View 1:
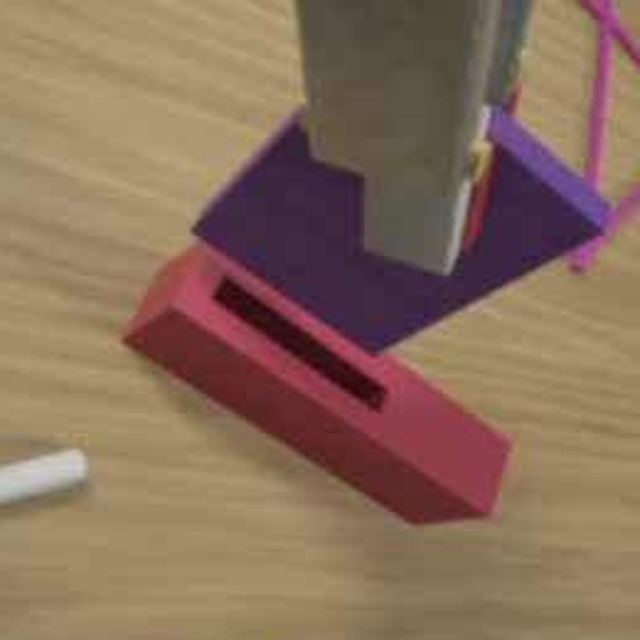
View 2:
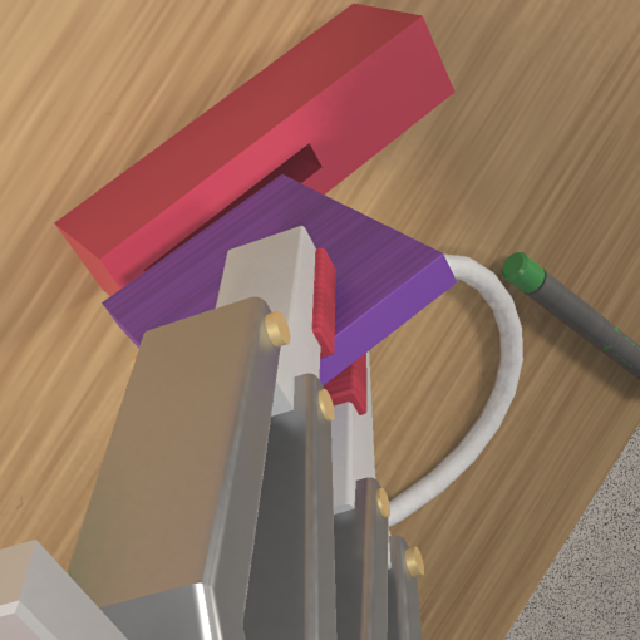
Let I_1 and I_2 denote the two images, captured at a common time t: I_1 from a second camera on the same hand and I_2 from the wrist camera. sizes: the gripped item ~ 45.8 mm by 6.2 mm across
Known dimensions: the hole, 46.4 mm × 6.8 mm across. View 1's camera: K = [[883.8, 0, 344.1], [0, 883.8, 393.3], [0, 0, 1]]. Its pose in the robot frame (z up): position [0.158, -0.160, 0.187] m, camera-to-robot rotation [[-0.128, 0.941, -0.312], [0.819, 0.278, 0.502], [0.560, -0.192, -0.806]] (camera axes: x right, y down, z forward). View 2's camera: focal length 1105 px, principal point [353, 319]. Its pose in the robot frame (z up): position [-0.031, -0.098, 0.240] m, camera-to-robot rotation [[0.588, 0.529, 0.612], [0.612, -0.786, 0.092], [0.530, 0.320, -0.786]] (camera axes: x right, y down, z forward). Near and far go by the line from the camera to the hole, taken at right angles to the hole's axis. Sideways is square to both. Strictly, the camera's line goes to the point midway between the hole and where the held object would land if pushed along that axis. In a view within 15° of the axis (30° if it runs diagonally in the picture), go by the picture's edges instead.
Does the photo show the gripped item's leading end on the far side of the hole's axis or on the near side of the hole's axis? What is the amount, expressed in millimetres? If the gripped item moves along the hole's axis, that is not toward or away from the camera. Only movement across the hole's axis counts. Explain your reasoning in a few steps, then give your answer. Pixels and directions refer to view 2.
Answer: View 2: leading end at [200, 248], hole at [235, 216]
View 1: leading end at [289, 286], hole at [304, 347]
Let g be the gap along the axis, d the offset away from view 2's camera, and s the offset downward in view 2
s ≈ 9.6 mm
In view 2 it looks -3.2 mm out along the axis: 0.5 g + 0.86 d - 0.03 s = -3.2
In view 1 it looks 2.3 mm out along the axis: 0.57 g - 0.4 d - 0.71 s = 2.3
Solving: g = 9.7 mm, d = -9.0 mm
Final answer: Near side, 9.0 mm
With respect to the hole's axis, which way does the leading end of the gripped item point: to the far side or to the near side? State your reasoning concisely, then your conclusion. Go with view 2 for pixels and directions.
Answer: If it were straight, the gripped item would be seen about 30° from end-on
It's seen about 25° from end-on
Its back end leans 30 - 25 = 5° to the near side, so its leading end points to the far side
Final answer: Far side
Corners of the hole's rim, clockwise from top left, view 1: [223, 273], [388, 389], [379, 414], [210, 299]
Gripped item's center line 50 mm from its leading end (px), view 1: [443, 171]
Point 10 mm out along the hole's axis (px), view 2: [256, 228]
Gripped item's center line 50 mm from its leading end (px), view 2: [304, 324]
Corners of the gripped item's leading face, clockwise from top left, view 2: [101, 302], [281, 173], [295, 197], [117, 325]
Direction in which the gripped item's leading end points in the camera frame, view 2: [-0.46, -0.31, 0.83]
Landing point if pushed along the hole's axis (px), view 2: [181, 236]
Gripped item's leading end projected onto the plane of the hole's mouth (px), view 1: [266, 299]
